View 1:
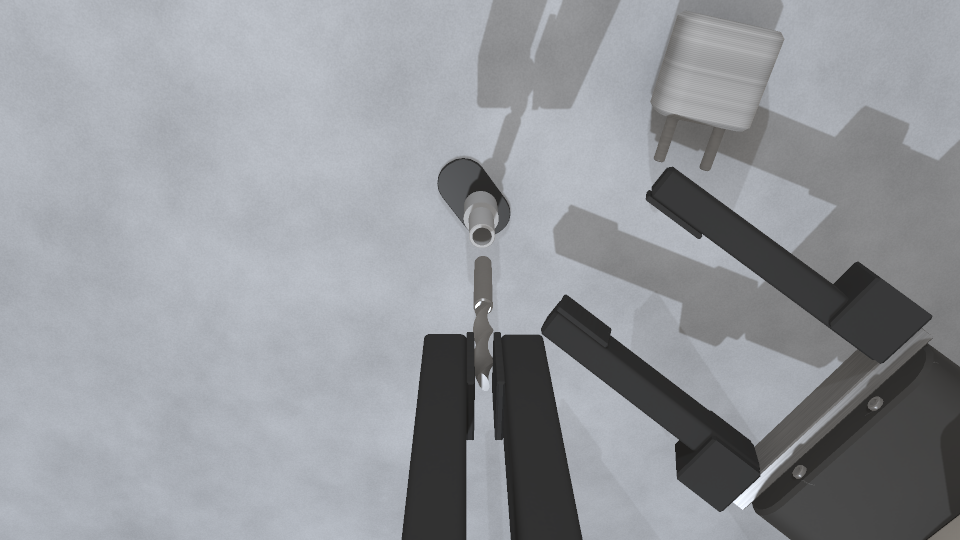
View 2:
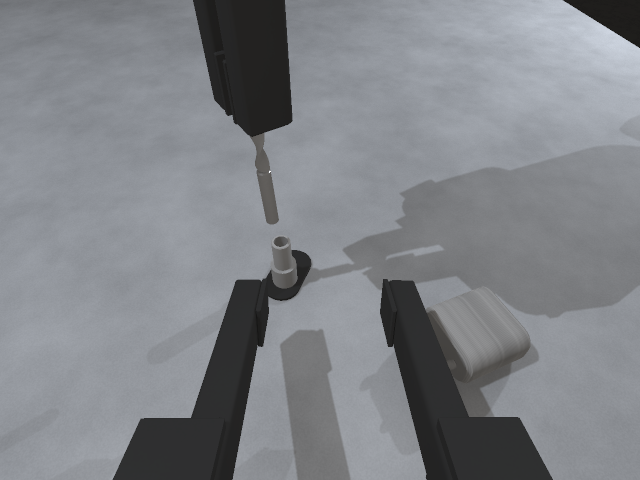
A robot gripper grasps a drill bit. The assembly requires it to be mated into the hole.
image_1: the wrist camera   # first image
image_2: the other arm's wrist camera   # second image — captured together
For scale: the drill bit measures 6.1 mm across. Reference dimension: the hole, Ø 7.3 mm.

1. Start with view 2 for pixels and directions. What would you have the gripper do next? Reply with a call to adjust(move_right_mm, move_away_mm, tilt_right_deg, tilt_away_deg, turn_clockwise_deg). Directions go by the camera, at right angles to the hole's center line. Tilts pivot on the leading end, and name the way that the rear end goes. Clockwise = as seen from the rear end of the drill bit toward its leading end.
adjust(2.7, 1.2, 2, 0, 0)
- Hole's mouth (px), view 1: (482, 236)
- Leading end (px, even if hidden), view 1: (483, 262)
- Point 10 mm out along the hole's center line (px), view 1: (482, 247)
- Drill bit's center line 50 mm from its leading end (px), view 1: (483, 344)
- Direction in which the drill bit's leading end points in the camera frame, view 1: [0.00, -0.48, 0.88]
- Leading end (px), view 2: (272, 220)
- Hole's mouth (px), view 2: (280, 241)
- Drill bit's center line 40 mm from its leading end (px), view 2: (259, 150)
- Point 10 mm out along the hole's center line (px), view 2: (279, 227)
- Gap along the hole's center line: 16.4 mm
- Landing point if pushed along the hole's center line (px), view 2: (275, 243)
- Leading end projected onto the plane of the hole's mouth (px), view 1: (482, 243)
